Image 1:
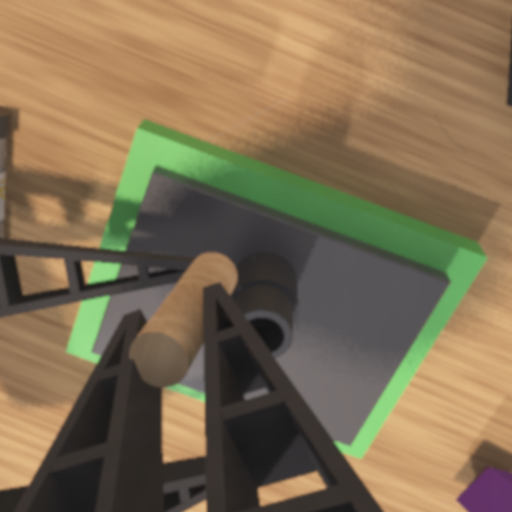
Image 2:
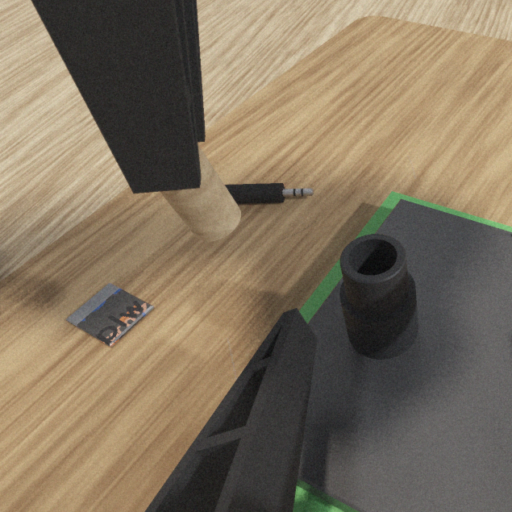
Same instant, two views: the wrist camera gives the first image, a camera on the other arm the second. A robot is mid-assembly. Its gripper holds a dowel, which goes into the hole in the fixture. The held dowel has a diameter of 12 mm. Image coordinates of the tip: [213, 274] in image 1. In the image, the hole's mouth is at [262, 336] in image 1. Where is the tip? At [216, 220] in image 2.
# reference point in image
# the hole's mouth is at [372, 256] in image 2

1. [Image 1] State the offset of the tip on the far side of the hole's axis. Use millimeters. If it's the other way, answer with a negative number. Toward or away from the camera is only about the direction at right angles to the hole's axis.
-32.4
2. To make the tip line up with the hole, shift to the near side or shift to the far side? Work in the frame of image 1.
far side
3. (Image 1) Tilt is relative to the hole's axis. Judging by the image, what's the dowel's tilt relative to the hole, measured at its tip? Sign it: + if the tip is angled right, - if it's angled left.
9°
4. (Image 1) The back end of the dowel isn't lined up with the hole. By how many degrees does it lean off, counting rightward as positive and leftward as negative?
-9°
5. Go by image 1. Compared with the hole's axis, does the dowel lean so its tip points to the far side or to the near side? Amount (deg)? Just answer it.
far side, 5°
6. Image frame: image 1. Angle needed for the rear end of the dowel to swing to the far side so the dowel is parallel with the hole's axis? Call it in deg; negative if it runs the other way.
+5
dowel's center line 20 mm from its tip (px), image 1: [191, 309]
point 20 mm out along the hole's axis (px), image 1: [260, 377]
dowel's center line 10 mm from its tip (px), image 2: [197, 194]
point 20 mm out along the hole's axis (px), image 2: [365, 203]
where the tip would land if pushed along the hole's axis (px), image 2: [242, 284]
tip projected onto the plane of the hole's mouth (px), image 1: [221, 234]
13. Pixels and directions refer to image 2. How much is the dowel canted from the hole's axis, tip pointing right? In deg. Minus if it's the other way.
+9
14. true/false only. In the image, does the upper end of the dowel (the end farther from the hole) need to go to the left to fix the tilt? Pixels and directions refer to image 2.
false
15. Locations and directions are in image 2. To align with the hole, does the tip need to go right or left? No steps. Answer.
right
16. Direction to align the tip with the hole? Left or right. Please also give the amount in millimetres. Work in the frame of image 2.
right, 35.5 mm
